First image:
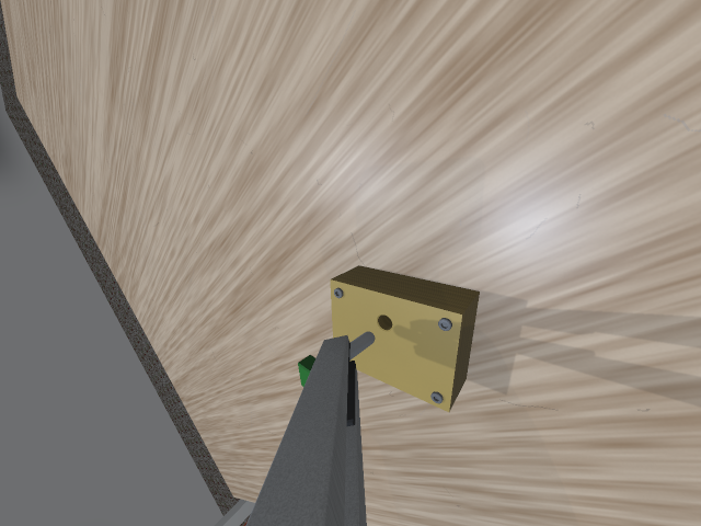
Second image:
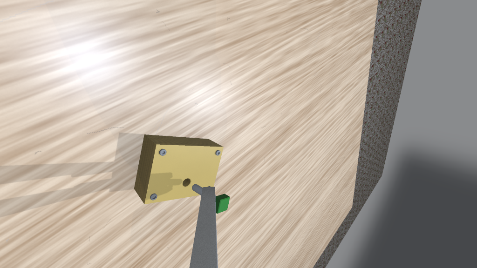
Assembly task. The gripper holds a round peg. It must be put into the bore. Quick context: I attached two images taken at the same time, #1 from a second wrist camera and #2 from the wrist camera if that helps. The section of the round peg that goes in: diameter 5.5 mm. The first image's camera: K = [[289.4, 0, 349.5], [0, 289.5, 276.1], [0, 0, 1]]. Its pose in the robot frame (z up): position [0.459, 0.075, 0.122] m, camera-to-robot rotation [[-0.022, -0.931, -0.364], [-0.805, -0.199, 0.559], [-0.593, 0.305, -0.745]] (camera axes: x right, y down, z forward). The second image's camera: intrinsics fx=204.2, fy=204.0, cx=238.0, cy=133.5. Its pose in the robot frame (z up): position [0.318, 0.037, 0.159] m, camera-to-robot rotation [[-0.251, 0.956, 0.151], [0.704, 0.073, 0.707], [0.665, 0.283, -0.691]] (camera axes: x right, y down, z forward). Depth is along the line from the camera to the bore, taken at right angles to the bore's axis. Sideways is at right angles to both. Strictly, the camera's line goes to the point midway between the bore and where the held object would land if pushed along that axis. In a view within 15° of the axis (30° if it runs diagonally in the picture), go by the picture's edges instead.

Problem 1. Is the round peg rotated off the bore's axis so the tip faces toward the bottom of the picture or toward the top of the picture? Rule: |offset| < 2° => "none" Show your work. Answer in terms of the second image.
Tip at (193, 186)
30 mm back along its center line: (219, 202)
If it were straight, that would be at (215, 206)
The difference has a component of 5.7 px toward the top of the picture
At about 1.5 px/mm, that's 5.7 / 1.5 = 3.8 mm
Its rear end leans asin(3.8 / 30) = 7° that way, so its tip points toward the bottom of the picture
Answer: Down
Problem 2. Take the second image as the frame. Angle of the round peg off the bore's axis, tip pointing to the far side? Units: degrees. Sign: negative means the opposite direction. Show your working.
If it were straight, the round peg would be seen about 44° from end-on
It's seen about 48° from end-on
Its rear end leans 48 - 44 = 4° to the far side, so its tip points to the near side
Answer: -4
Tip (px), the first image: (372, 335)
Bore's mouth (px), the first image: (384, 323)
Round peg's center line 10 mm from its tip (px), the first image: (356, 346)
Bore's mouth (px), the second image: (186, 182)
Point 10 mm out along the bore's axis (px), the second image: (192, 188)
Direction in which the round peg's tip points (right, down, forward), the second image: [-0.76, -0.23, 0.60]
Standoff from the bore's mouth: 9.3 mm
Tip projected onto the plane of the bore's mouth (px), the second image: (187, 181)
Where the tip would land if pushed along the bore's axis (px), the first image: (383, 325)
